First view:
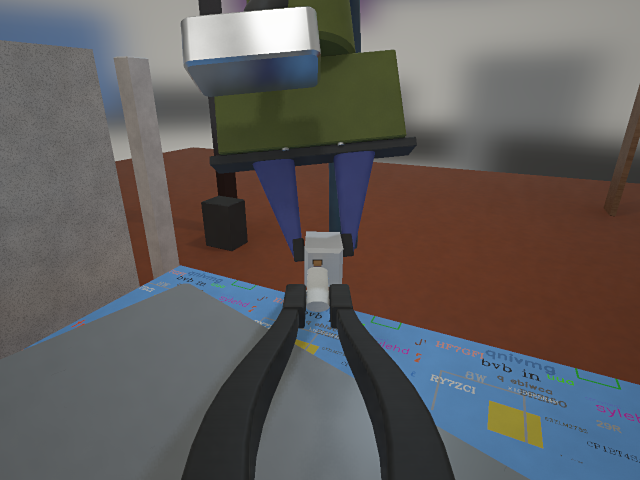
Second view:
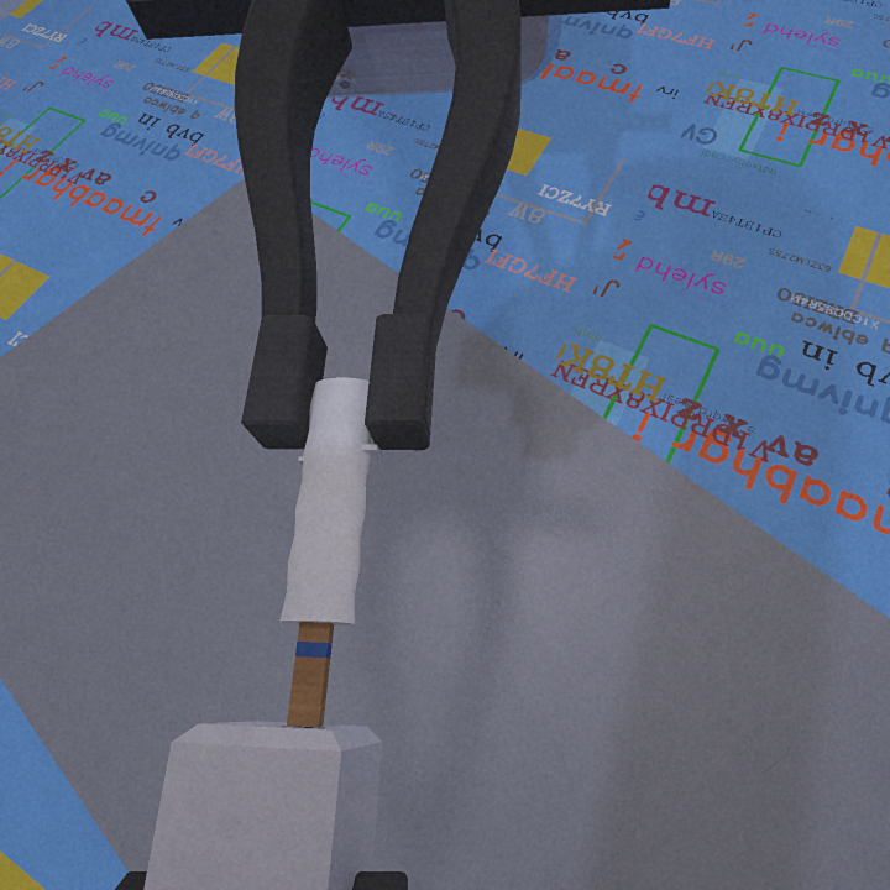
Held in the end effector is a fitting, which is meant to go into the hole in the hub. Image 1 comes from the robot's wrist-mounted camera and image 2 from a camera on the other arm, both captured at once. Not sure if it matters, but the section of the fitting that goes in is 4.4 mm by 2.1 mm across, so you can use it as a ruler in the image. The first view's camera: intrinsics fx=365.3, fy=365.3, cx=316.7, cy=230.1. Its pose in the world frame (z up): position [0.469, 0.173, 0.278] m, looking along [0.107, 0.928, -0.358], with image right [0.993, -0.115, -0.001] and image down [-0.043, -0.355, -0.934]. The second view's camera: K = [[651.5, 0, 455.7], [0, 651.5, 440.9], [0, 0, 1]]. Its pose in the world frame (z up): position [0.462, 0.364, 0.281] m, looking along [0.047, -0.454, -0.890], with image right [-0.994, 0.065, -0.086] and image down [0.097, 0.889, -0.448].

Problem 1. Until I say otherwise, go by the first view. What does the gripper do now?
It's lined up and straight, so guide it straight in.

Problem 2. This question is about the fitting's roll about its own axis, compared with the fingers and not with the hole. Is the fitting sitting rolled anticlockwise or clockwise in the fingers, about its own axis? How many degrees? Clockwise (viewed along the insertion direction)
Hard to tell from this view: somewhere between 5° clockwise and 25° anticlockwise. I'd look again from closer, or from another side.

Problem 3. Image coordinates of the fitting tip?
[317, 262]

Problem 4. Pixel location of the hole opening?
[317, 262]

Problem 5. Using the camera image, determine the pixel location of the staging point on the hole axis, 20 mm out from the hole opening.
[317, 276]

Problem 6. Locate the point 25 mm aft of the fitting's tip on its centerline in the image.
[317, 280]

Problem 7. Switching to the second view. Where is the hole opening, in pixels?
[305, 727]

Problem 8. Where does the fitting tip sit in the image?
[304, 725]

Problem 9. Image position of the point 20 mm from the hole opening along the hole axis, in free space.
[322, 577]

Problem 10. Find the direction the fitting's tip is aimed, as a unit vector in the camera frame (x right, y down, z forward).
[-0.04, 0.93, -0.38]

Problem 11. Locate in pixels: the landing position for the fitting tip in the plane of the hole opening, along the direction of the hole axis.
[304, 727]

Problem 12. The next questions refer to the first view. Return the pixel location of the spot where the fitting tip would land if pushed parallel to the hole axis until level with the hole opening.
[317, 262]
